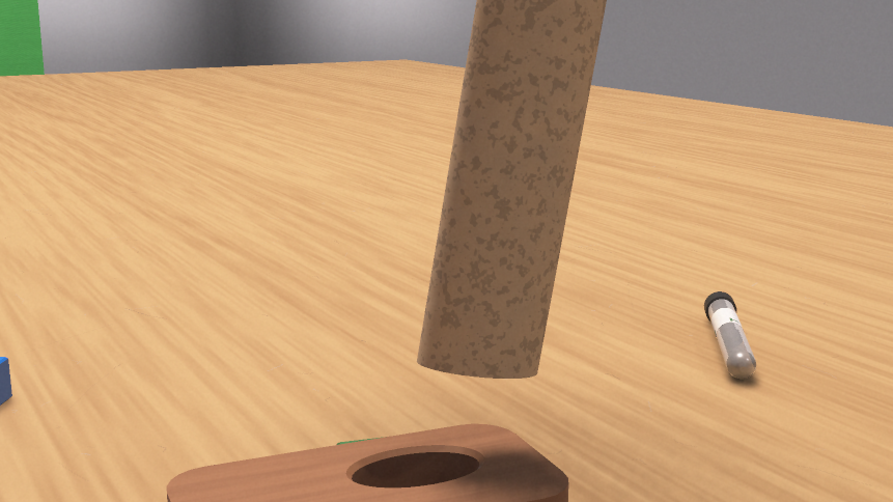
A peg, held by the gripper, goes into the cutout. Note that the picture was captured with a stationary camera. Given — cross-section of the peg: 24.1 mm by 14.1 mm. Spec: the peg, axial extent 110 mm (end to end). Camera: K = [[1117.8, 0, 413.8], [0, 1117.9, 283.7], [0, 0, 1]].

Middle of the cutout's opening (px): (416, 465)
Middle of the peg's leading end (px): (477, 367)
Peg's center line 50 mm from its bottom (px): (525, 95)
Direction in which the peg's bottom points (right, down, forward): [-0.16, 0.97, 0.17]
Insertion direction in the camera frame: [0.00, 0.96, 0.27]
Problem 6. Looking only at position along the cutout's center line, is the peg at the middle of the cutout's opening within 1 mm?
No
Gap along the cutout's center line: 17.7 mm
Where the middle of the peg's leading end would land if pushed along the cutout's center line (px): (476, 455)
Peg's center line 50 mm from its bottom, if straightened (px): (482, 93)
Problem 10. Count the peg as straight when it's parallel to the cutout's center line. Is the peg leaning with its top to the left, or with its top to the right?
Top to the right
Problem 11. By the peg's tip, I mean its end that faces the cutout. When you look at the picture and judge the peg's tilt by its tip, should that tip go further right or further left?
The tip should go further right.
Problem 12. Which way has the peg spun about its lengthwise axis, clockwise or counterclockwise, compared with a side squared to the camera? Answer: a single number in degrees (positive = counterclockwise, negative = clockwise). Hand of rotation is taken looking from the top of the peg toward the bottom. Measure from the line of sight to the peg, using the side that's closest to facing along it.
28.3
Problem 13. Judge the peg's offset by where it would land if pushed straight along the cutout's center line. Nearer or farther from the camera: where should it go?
nearer
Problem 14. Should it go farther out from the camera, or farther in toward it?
Farther in toward the camera, 4.8 mm.
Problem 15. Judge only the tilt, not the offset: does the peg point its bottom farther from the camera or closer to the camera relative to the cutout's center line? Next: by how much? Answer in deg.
Closer, 5.8°
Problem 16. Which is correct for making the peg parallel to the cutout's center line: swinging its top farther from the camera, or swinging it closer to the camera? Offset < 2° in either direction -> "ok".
Closer
